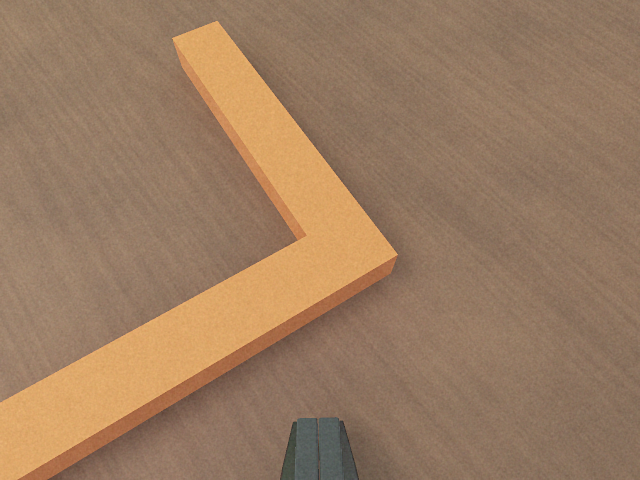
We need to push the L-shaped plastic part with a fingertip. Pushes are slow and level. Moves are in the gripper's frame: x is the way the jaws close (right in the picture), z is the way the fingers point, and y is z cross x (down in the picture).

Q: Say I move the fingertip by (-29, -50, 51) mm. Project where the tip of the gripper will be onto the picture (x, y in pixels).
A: (233, 224)

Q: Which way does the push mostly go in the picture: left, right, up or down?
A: up

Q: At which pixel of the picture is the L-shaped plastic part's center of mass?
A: (232, 227)

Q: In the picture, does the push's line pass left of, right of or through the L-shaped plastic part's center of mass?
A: Through it

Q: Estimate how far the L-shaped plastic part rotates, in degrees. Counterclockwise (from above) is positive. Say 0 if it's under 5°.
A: 0

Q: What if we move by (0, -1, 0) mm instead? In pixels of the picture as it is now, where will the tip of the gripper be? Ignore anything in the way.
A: (318, 439)
